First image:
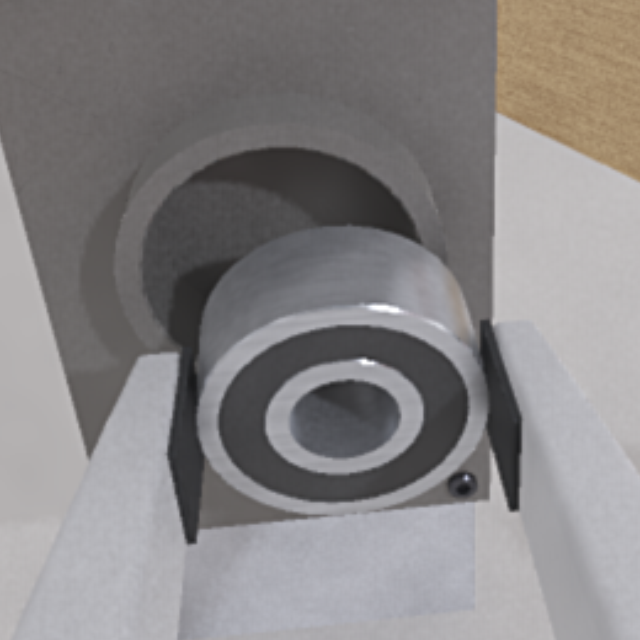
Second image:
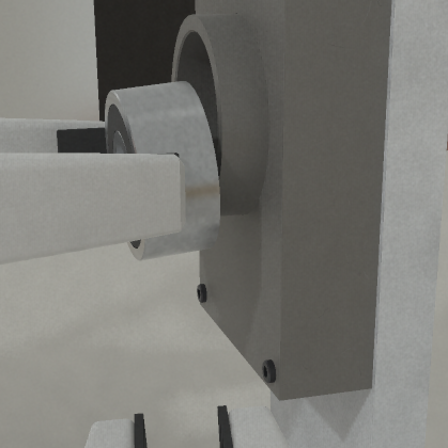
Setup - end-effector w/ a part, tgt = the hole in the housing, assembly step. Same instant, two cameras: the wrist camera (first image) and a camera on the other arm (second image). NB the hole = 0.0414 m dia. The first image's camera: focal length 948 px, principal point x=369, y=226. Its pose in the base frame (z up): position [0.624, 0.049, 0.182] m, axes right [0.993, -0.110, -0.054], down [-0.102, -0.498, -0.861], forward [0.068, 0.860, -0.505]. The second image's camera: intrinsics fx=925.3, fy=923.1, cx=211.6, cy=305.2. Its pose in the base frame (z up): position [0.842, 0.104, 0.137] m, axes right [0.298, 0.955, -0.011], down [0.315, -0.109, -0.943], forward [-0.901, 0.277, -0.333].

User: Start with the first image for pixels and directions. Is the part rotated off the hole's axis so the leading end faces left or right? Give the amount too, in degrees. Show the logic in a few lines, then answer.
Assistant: Leading end at x=335, y=335
10 mm back along its center line: x=340, y=381
If it were straight, that would be at x=339, y=376
The difference has a component of 1.3 px right
At about 6.94 px/mm, that's 1.3 / 6.94 = 0.2 mm
Its tail end leans asin(0.2 / 10) = 1° that way, so its leading end points left
=> left, 1°

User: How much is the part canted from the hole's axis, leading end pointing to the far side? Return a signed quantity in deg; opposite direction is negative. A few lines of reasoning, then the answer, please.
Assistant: Leading end at x=335, y=335
10 mm back along its center line: x=340, y=381
If it were straight, that would be at x=339, y=376
The difference has a component of 4.7 px to the far side
At about 5.44 px/mm, that's 4.7 / 5.44 = 0.9 mm
Its tail end leans asin(0.9 / 10) = 5° that way, so its leading end points to the near side
=> -5

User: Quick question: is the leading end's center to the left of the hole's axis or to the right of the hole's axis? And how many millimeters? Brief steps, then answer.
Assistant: Leading end at x=335, y=335, hole at x=283, y=275
Gap along the axis ≈ 2.0 mm
Pushed straight in, it lands at x=335, y=327
Its miss has a component of 49.2 px right
Scale that way ≈ 6.6 px/mm
Offset = 49.2 / 6.6 = 7.5 mm
=> right, 7.5 mm

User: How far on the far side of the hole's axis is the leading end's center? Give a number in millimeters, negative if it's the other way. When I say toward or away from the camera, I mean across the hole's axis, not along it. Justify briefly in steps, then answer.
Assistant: The first image: leading end at x=335, y=335, hole at x=283, y=275
The second image: leading end at x=194, y=166, hole at x=194, y=118
Let g be the gap along the axis, d the offset away from the first image's camera, and s the offset to the right in the first image
s ≈ 7.4 mm
In the first image it looks 9.3 mm out along the axis: 0.54 g + 0.84 d - 0.04 s = 9.3
In the second image it looks 0.6 mm out along the axis: 0.97 g + 0.05 d - 0.24 s = 0.6
Solving: g = 1.9 mm, d = 10.2 mm
=> 10.2
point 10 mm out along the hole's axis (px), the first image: x=283, y=314
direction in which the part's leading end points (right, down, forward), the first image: [-0.10, -0.57, 0.81]
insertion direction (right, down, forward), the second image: [0.96, -0.10, 0.25]
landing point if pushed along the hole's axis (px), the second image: x=202, y=165

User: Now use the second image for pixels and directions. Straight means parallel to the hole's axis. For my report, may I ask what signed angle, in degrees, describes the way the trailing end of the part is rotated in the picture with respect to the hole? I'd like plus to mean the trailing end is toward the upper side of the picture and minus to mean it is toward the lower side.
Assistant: -5°
